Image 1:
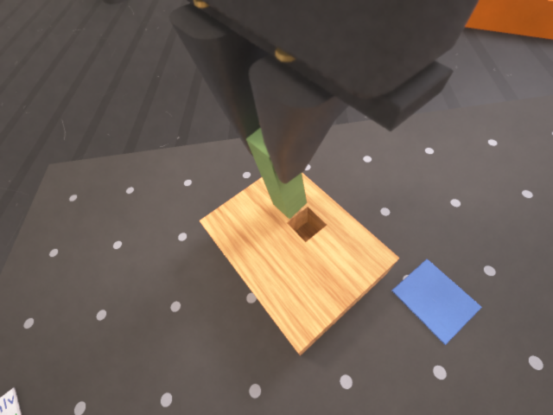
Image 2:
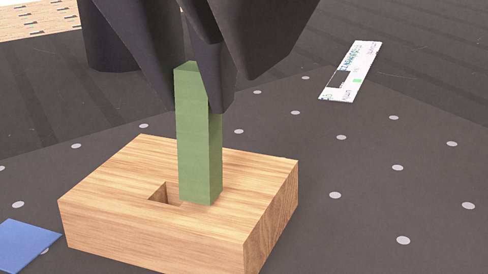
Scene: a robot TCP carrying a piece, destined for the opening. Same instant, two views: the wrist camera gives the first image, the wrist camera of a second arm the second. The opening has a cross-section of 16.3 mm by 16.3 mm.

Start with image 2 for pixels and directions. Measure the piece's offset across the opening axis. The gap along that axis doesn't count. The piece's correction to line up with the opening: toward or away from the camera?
Away
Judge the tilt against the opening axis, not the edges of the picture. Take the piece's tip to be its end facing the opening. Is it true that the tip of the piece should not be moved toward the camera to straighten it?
Yes
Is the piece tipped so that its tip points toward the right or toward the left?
Its tip points toward the left.
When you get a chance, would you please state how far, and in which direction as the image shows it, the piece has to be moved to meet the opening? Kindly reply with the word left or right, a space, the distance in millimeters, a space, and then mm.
left 12.7 mm
